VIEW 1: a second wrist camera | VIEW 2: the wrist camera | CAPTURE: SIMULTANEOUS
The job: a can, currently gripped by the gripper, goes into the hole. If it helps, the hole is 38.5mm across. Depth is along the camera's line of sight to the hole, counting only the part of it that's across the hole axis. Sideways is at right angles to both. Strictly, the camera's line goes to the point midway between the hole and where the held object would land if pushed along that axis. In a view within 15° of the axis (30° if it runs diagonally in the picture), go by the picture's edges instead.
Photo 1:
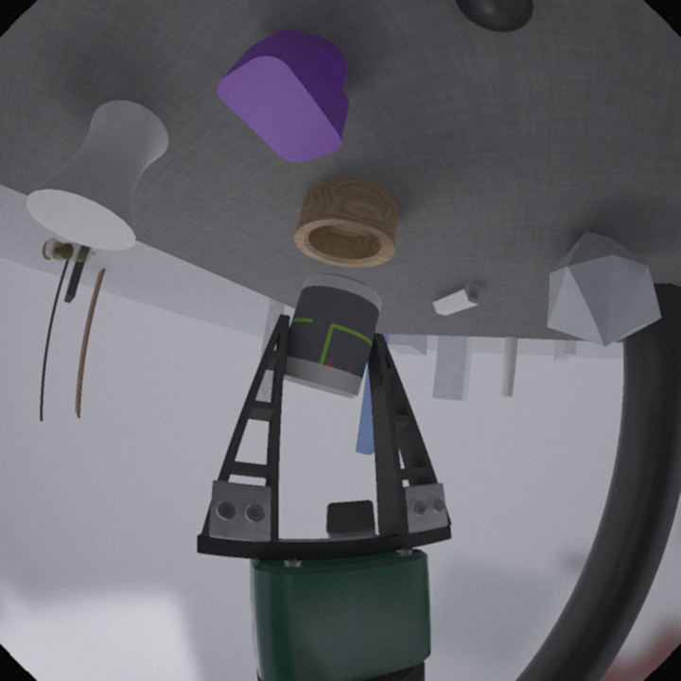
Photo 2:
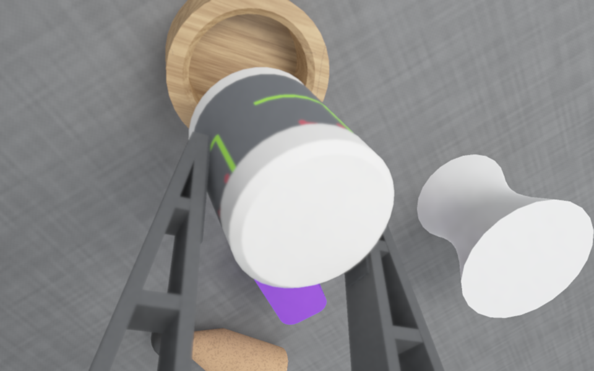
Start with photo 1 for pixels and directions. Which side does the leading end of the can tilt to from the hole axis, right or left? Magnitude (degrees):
8° right
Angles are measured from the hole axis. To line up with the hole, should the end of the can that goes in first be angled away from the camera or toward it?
toward
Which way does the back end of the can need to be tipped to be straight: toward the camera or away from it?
The back end needs to be tipped away from the camera.
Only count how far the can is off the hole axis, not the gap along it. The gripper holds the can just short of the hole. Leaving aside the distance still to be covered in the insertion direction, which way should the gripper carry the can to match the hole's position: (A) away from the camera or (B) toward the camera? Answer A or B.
A
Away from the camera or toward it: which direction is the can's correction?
Away from the camera.
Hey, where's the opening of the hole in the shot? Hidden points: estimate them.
[344, 246]
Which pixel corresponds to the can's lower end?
[343, 290]
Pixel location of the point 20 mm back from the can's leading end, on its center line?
[332, 330]
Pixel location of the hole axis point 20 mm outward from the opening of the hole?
[339, 282]
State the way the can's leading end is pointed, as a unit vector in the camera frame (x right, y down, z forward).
[0.26, -0.95, 0.19]
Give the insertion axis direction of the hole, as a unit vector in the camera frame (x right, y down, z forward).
[0.13, -0.98, 0.15]
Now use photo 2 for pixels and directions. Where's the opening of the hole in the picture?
[250, 77]
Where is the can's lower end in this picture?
[253, 129]
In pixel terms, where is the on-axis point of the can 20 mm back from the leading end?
[277, 163]
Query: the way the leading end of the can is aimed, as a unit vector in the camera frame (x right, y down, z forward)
[-0.35, -0.51, 0.79]
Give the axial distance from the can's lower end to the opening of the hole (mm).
26
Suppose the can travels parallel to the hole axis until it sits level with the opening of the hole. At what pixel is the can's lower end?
[241, 98]
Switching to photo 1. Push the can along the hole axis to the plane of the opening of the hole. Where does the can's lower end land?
[350, 241]
